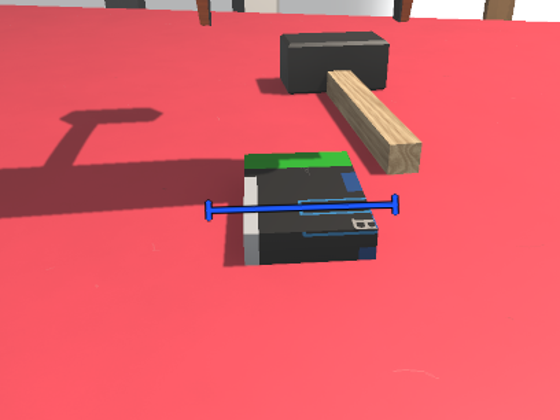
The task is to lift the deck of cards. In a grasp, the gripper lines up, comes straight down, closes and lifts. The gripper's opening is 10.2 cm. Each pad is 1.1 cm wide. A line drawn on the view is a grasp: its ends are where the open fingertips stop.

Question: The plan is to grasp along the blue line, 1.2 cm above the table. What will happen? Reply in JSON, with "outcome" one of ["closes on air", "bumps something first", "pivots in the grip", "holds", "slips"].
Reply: {"outcome": "holds"}
